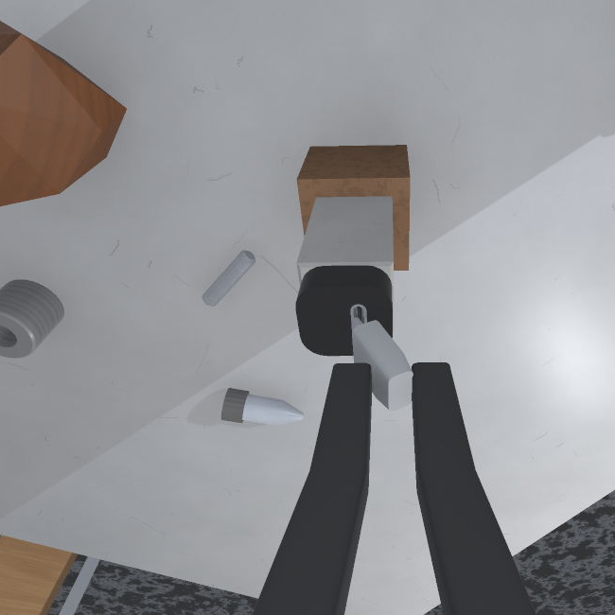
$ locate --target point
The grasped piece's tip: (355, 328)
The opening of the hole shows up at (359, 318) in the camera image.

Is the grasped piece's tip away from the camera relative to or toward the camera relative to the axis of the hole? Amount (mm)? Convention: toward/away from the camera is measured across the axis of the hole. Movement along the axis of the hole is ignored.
away, 0.9 mm
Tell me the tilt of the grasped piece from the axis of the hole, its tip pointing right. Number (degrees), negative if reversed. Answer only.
-26.7
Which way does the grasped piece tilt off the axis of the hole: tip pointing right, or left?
left
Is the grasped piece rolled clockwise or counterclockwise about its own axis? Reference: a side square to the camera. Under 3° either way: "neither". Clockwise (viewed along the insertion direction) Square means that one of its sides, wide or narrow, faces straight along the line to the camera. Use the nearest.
clockwise
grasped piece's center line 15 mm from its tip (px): (378, 360)
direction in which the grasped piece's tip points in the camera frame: [-0.44, -0.55, 0.71]
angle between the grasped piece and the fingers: 26.7°
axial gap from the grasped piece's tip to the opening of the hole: 3.4 mm
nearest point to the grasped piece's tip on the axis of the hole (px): (358, 326)
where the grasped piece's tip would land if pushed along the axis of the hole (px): (356, 321)
